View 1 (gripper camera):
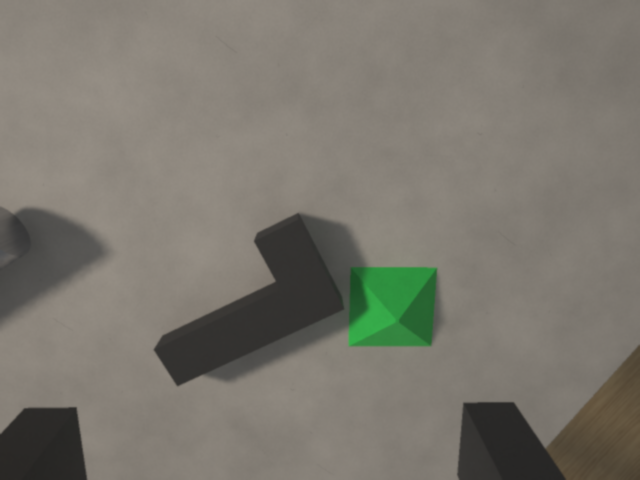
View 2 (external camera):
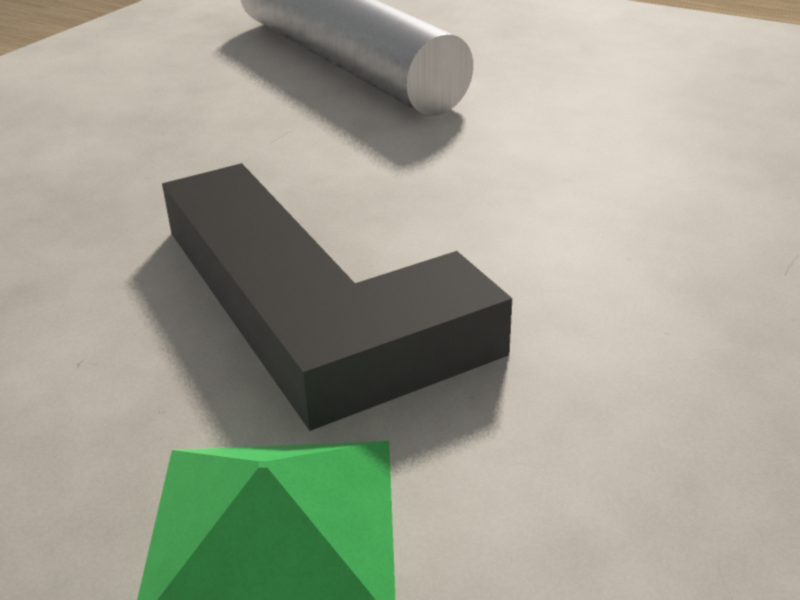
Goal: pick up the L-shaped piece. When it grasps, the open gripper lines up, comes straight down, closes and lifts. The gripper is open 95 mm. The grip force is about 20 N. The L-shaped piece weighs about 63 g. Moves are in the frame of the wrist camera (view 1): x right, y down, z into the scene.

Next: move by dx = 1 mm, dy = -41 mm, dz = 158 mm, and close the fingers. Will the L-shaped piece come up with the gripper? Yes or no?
Yes

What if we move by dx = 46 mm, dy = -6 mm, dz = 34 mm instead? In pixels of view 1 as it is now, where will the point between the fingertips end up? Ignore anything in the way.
[424, 379]

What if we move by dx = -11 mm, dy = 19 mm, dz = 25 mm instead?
[244, 471]
